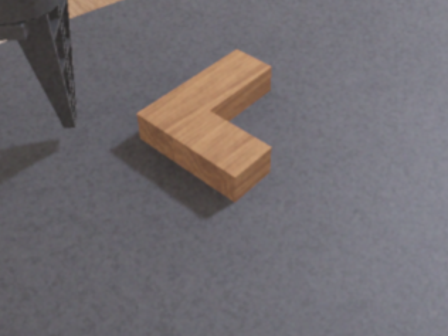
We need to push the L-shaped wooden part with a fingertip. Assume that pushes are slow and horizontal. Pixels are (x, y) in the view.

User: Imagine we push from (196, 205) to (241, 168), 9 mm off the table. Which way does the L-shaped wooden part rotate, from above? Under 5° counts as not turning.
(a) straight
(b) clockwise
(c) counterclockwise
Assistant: c
